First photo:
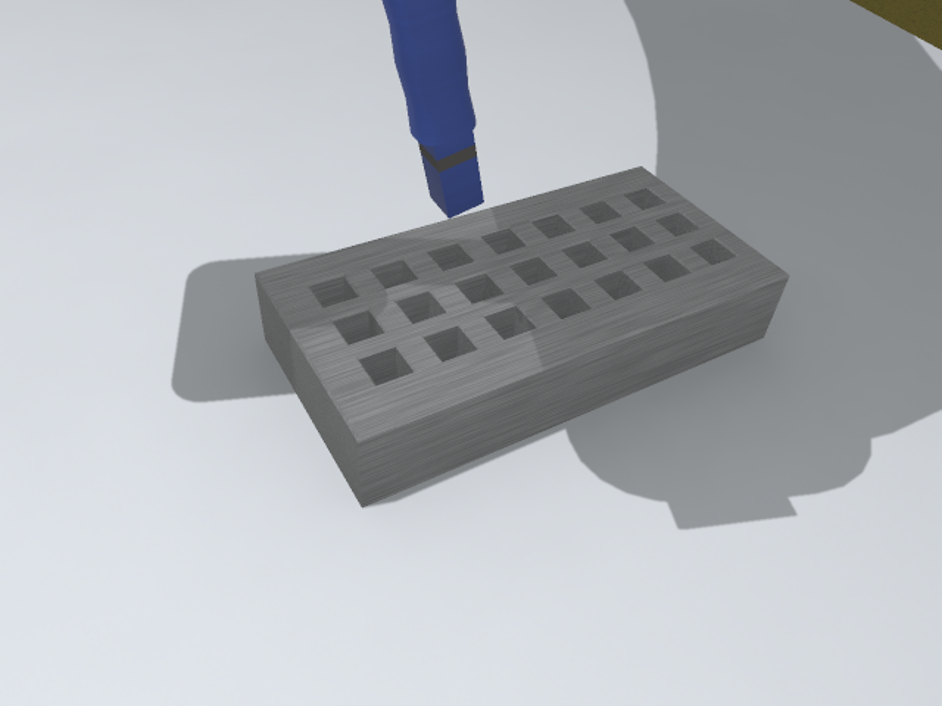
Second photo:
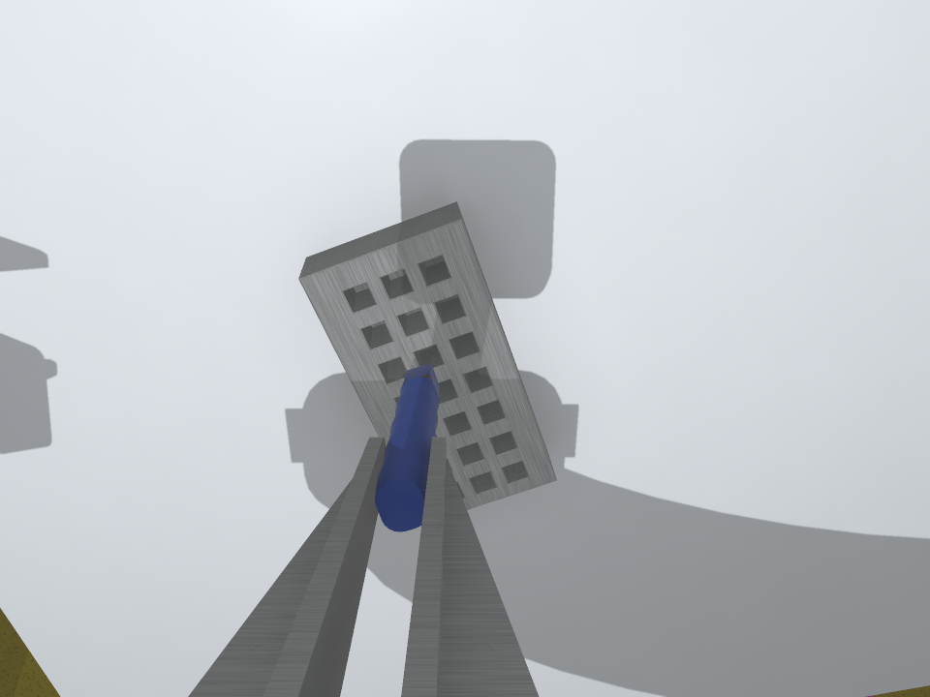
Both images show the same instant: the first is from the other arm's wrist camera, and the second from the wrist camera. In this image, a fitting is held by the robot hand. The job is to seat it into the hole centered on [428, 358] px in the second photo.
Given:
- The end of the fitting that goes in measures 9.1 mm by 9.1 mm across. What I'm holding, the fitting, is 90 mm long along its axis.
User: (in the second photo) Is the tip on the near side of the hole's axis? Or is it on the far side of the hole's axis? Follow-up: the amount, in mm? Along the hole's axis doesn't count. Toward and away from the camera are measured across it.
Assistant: Near side, 8 mm
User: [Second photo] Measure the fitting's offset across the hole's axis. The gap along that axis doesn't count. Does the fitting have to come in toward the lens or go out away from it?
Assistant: out
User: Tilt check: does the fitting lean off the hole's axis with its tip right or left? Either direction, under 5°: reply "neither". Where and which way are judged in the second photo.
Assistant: neither
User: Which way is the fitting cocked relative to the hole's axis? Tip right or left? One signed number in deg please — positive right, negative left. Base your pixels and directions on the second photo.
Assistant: 4
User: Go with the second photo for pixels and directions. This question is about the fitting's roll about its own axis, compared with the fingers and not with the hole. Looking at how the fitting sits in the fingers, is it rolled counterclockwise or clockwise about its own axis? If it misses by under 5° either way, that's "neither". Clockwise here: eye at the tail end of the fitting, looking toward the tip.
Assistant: Counterclockwise
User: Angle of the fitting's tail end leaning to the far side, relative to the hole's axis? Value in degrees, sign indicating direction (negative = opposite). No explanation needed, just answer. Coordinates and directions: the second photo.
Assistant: -12
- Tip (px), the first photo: [457, 201]
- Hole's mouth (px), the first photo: [479, 286]
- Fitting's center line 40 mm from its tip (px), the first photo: [425, 33]
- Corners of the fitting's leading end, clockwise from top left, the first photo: [431, 198], [465, 184], [483, 203], [449, 218]
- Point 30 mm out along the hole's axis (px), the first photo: [487, 183]
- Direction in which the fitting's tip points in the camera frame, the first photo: [0.13, 0.64, 0.76]
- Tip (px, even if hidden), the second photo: [423, 378]
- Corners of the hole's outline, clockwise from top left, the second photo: [413, 352], [436, 345], [444, 364], [422, 372]
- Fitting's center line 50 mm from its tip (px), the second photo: [413, 434]
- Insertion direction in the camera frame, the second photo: [-0.08, -0.46, 0.89]
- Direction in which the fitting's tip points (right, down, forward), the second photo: [0.00, -0.26, 0.97]
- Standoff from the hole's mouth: 28 mm
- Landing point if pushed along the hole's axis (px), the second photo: [421, 342]
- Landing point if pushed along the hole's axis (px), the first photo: [452, 296]
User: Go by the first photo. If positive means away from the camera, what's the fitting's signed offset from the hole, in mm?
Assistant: -5 mm
